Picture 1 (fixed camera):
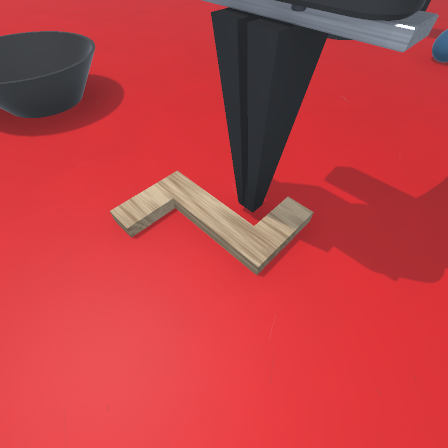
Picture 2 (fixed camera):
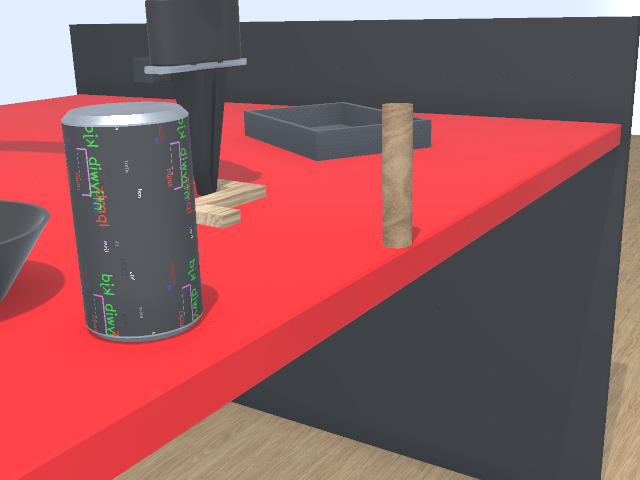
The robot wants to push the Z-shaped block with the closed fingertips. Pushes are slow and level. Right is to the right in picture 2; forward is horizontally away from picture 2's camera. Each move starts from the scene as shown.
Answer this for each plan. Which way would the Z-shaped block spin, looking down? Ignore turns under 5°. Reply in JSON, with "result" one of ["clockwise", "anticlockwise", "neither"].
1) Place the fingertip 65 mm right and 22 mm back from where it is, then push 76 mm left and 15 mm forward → {"result": "anticlockwise"}
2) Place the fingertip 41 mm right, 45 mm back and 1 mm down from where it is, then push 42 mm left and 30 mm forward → {"result": "neither"}
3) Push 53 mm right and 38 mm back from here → {"result": "clockwise"}
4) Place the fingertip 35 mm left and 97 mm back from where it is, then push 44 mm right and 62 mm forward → {"result": "neither"}
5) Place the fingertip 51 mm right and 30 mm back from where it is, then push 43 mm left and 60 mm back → {"result": "clockwise"}
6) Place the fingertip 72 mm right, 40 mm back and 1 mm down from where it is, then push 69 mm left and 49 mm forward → {"result": "anticlockwise"}
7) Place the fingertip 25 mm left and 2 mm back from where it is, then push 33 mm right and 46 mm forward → {"result": "clockwise"}
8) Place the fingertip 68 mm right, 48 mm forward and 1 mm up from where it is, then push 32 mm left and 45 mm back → {"result": "neither"}
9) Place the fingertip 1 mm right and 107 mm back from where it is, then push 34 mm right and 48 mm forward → {"result": "anticlockwise"}
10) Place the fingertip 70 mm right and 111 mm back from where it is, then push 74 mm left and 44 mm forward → {"result": "clockwise"}
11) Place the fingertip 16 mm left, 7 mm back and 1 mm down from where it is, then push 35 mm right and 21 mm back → {"result": "neither"}
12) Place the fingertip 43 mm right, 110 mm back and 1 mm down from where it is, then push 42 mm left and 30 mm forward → {"result": "clockwise"}
